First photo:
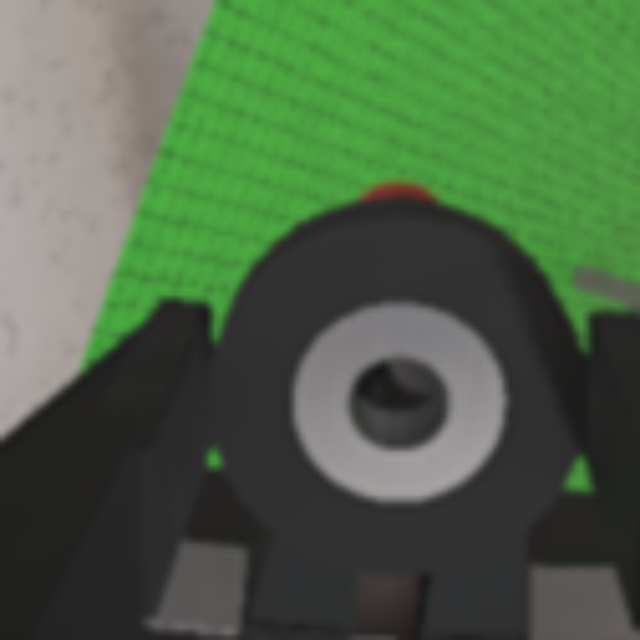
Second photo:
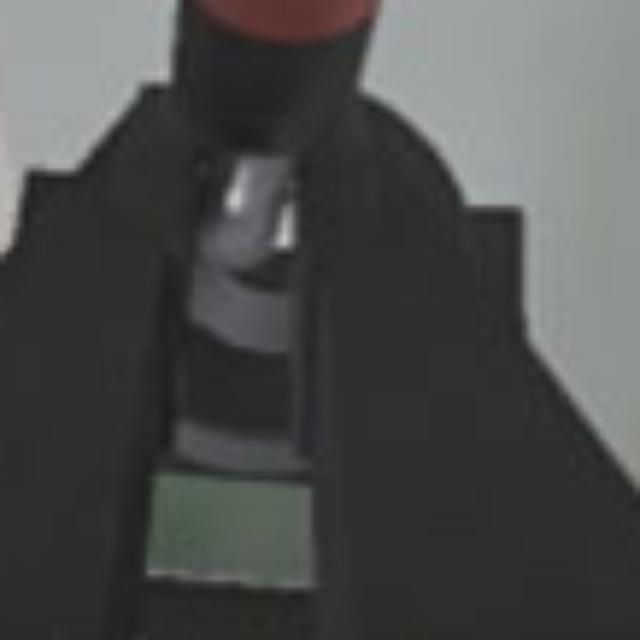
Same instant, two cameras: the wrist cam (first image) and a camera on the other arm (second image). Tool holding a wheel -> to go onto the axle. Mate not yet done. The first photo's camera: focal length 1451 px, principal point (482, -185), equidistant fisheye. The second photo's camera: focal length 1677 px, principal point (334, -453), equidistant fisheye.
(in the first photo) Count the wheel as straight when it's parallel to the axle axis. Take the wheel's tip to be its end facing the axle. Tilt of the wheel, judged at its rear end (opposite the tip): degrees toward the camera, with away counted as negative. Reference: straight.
3°

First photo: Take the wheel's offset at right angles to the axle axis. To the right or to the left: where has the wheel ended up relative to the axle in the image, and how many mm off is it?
To the left, 3.7 mm

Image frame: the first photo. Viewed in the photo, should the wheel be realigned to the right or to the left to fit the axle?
Right

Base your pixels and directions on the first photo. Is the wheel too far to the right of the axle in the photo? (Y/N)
N
